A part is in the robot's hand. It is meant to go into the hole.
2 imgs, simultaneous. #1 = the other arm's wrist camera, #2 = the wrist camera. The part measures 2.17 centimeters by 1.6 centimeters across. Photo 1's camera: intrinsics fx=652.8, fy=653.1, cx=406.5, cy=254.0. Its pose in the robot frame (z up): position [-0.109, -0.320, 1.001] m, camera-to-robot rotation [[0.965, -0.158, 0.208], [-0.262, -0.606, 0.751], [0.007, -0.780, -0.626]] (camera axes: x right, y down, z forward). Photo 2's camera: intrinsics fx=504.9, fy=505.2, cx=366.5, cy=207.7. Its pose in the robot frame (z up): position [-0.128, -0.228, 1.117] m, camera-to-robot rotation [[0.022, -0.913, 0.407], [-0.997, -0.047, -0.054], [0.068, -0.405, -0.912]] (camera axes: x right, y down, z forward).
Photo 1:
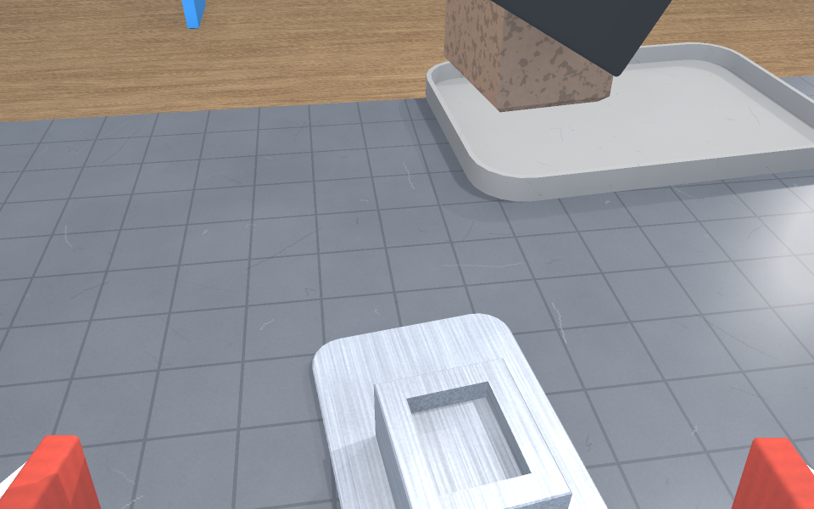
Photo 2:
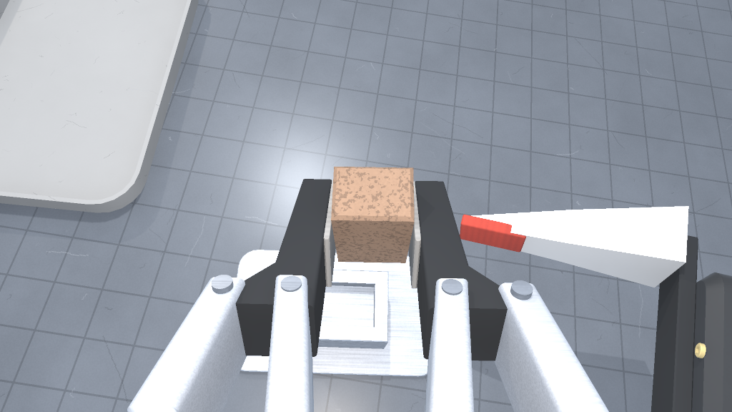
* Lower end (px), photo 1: [519, 81]
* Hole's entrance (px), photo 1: [465, 433]
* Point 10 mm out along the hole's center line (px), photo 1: [468, 407]
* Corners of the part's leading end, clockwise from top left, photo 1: [451, 63], [536, 56], [598, 101], [500, 112]
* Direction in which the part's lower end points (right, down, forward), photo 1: [0.00, 0.82, 0.57]
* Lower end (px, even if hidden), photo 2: [372, 240]
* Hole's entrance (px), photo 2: [347, 304]
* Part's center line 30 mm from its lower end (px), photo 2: [373, 201]
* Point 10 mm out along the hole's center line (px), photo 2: [347, 299]
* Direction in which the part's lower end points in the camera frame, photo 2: [0.00, 0.42, 0.91]
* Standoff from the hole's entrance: 90 mm
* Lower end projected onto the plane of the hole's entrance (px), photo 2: [358, 303]
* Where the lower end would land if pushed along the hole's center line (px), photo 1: [474, 452]
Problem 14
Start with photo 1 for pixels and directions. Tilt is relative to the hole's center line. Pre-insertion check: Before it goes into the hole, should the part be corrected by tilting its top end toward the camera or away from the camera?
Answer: Its top end should be tilted 4.0° toward the camera.
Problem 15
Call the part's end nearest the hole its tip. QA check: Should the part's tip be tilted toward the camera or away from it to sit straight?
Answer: The tip should be tilted 4.0° away from the camera.
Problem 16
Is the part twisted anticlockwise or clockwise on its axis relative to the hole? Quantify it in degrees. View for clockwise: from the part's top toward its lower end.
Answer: 0.0 degrees
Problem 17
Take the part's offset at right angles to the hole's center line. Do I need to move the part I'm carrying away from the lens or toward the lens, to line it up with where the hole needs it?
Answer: I need to move it away from the lens.
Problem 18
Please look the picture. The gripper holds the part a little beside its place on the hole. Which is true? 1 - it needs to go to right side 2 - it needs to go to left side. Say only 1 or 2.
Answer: 2
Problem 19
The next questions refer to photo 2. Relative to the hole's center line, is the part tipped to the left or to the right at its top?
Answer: Left
